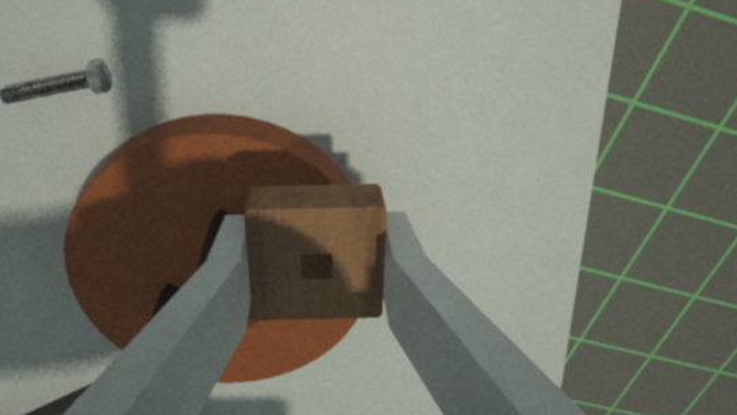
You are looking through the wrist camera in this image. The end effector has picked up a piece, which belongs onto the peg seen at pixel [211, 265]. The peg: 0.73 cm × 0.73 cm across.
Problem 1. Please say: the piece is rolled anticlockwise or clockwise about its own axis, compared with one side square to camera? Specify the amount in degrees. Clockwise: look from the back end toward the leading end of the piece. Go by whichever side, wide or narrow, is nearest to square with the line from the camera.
0°
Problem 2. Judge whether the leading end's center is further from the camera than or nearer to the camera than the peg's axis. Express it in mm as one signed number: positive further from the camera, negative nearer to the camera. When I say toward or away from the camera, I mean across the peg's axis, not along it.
-20.0
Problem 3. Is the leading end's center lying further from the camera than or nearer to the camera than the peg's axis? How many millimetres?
Nearer, 20.0 mm
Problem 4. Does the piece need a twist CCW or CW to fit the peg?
It needs a 35° twist CW.
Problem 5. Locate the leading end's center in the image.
(315, 239)
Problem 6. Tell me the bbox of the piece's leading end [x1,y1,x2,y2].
[248, 183, 381, 291]
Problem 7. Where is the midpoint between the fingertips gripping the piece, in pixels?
(316, 247)
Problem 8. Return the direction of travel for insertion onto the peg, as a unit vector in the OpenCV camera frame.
[-0.01, -0.42, 0.91]
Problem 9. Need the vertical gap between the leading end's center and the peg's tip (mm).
7.8 mm
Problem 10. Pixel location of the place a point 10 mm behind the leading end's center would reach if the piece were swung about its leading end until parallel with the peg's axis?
(316, 260)
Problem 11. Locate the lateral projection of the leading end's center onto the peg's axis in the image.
(207, 281)
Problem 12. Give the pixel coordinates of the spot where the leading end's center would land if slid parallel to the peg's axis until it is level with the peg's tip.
(315, 225)
